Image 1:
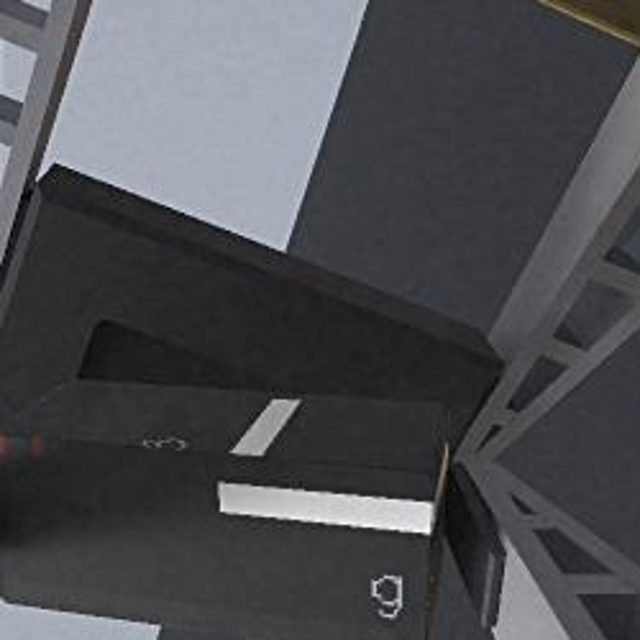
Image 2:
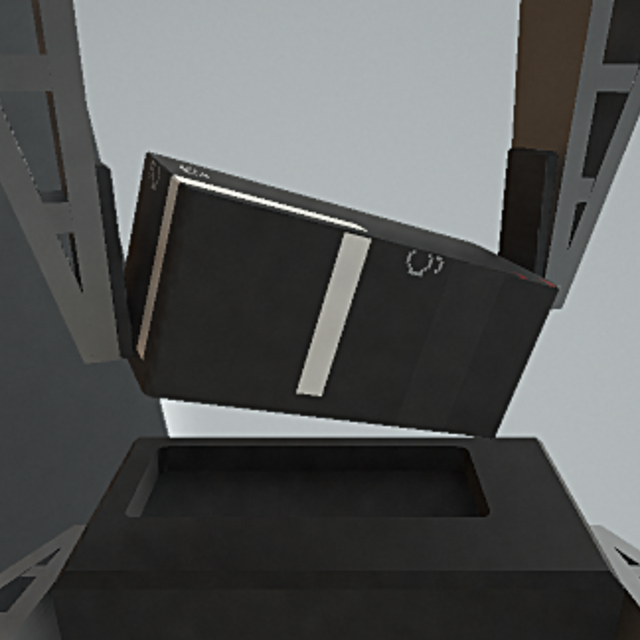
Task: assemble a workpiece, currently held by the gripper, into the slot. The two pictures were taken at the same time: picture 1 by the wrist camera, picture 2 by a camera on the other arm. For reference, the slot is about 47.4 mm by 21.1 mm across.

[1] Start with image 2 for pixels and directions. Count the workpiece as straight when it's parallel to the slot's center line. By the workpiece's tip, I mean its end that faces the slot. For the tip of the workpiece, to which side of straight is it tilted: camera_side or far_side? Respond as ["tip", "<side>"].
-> ["tip", "camera_side"]
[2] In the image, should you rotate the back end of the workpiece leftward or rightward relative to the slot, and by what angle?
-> Leftward, 17°
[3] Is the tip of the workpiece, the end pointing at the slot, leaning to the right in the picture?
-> No
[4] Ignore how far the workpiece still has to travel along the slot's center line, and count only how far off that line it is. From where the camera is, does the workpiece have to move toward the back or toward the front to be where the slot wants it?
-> back
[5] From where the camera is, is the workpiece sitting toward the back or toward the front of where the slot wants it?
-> front
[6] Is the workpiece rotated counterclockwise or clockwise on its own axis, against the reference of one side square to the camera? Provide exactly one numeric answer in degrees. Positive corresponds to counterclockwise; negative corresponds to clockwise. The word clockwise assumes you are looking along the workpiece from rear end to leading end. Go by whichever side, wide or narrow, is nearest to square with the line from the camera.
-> 28
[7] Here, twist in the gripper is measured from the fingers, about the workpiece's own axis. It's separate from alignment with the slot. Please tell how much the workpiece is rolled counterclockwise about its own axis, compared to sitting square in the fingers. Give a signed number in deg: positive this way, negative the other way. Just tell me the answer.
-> 1
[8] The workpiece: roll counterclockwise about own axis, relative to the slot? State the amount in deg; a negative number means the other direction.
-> 24
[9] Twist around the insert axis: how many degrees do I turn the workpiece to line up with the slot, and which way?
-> 24°, clockwise
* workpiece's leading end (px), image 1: (248, 470)
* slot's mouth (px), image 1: (237, 445)
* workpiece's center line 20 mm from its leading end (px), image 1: (196, 542)
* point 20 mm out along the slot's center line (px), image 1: (241, 519)
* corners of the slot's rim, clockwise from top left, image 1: (98, 316), (428, 438), (362, 562), (48, 452)
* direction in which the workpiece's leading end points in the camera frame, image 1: [0.30, -0.31, 0.90]
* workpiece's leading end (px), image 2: (312, 385)
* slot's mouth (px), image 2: (310, 478)
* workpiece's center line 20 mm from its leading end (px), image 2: (361, 226)
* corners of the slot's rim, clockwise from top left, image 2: (157, 446), (467, 446), (492, 517), (122, 517)
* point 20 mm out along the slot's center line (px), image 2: (307, 340)
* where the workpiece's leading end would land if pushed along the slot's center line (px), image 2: (314, 493)
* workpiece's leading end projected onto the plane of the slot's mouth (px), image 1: (244, 418)
